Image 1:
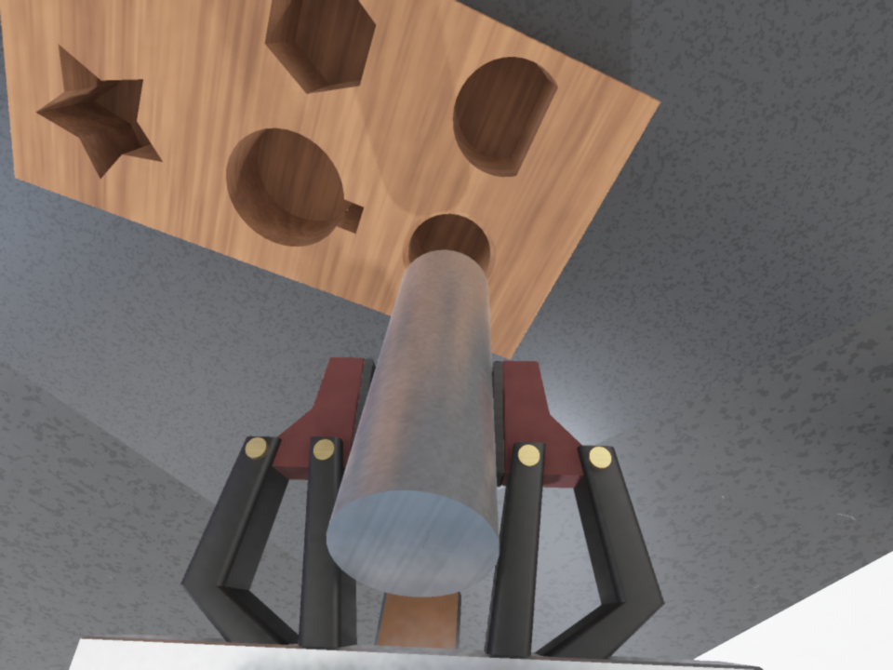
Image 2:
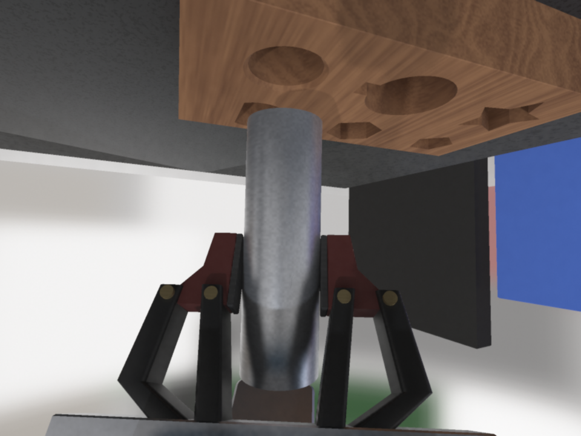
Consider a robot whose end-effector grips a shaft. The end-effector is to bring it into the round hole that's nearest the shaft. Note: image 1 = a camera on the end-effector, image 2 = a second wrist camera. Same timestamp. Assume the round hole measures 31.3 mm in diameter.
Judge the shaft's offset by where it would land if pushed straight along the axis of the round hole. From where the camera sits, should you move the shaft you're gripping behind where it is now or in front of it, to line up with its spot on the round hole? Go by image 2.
Behind
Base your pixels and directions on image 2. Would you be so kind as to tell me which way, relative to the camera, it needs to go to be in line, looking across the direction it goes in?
Away from the camera
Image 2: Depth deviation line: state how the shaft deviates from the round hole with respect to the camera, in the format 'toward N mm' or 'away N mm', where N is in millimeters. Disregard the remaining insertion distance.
toward 3 mm
